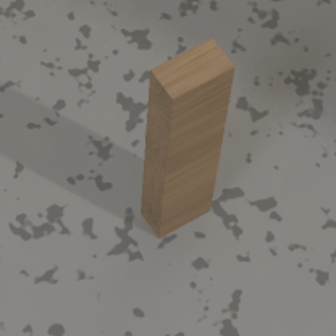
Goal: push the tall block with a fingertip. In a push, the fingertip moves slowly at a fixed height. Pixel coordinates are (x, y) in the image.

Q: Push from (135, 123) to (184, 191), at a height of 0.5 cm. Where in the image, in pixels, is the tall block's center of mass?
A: (183, 147)

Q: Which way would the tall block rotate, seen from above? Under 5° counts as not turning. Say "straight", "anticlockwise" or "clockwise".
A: clockwise
